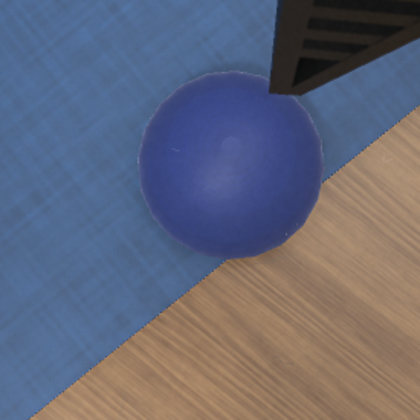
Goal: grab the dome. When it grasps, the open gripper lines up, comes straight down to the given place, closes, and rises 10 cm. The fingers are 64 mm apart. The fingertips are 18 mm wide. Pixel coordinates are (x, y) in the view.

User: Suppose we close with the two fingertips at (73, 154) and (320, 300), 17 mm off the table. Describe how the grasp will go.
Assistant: It slips out as the fingers close.
